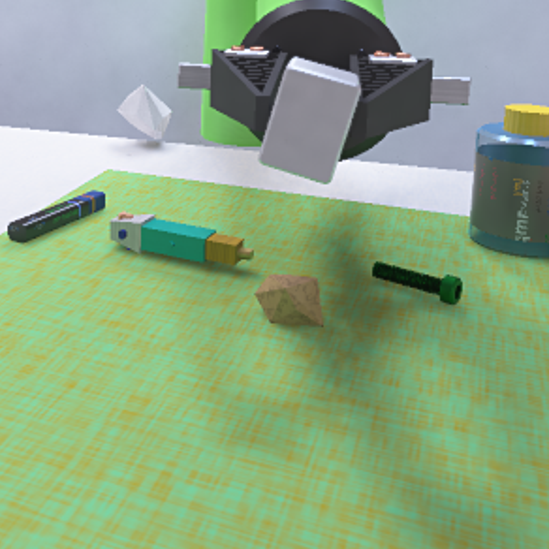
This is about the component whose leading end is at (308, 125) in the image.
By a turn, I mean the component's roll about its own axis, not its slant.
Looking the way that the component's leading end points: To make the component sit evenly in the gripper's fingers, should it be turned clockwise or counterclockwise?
clockwise
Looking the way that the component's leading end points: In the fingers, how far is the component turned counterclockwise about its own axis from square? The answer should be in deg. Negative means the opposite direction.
13.6
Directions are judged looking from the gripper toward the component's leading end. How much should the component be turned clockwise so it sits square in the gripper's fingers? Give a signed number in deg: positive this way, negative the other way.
13.6
